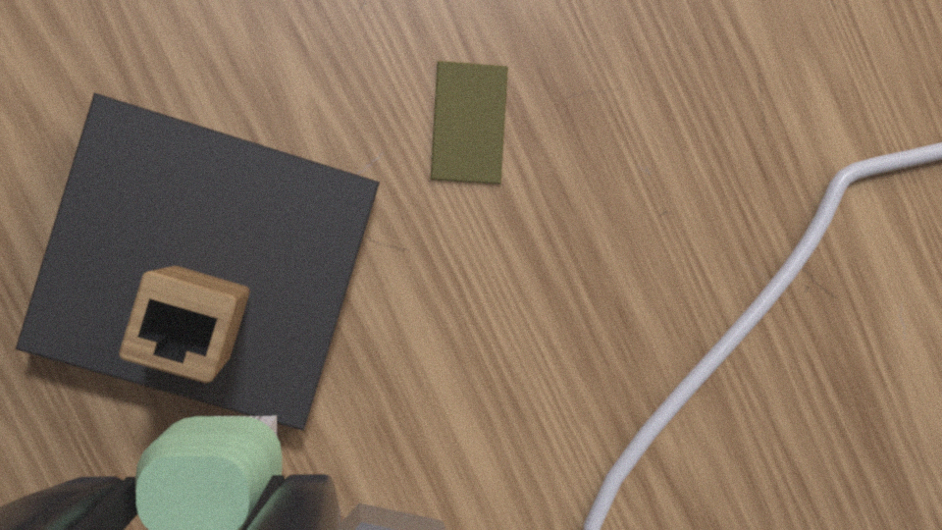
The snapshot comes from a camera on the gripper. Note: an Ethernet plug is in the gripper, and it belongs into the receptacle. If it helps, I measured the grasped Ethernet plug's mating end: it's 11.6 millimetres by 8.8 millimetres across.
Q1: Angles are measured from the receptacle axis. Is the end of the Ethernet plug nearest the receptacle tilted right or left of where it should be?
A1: right
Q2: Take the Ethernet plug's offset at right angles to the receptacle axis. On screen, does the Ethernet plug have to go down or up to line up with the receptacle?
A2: Up
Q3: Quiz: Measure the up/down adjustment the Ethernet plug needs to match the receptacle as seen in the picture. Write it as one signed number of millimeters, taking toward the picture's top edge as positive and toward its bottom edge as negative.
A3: +15.3 mm
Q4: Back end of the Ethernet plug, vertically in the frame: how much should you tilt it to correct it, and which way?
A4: 3°, up
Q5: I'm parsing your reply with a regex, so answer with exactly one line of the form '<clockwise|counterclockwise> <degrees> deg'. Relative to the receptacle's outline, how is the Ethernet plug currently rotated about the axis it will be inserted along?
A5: counterclockwise 18 deg
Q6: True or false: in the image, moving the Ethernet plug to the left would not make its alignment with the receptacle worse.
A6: True
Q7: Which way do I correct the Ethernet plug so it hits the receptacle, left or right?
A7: left
